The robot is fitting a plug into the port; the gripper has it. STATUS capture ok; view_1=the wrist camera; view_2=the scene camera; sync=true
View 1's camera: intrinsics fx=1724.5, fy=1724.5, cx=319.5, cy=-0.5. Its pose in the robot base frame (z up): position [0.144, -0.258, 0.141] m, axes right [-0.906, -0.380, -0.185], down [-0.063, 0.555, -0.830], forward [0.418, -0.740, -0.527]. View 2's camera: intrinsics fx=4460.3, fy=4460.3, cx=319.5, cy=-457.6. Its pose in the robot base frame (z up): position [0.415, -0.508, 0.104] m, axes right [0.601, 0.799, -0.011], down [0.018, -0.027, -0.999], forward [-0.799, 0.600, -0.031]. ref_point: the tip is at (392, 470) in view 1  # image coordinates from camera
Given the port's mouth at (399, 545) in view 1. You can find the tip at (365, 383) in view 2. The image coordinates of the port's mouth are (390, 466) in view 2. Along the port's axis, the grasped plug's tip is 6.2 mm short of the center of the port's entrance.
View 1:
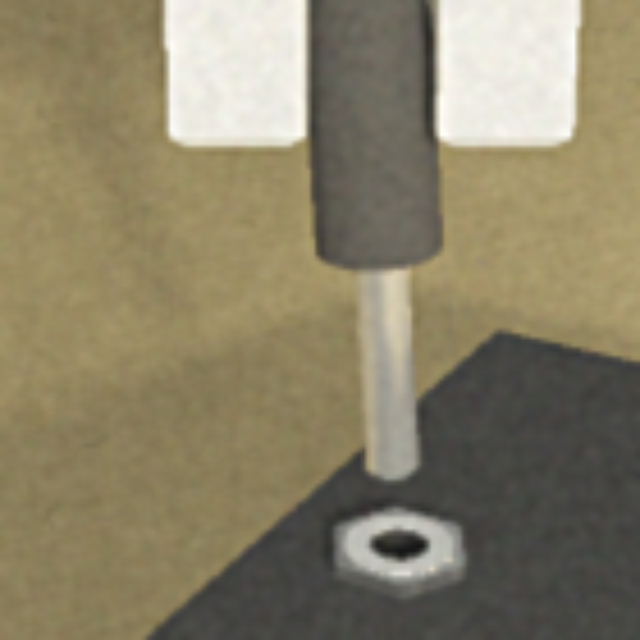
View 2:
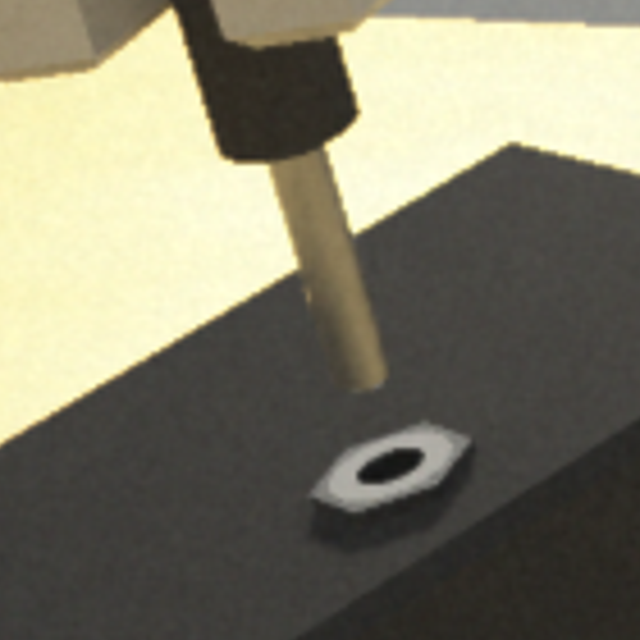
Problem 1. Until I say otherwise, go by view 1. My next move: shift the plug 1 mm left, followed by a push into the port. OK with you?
Not yet. That move goes the wrong way. Swing the plug's back end 3.6° right, pivoting on its tip. Move the plug 1 mm right. Then slide it straight in.
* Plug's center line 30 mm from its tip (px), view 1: (370, 89)
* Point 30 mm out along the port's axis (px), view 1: (403, 171)
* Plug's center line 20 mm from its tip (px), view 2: (280, 101)
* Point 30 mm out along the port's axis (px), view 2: (236, 48)
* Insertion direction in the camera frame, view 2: [0.32, 0.92, 0.22]
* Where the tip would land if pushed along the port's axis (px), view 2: (396, 467)
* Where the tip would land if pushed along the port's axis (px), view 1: (391, 543)
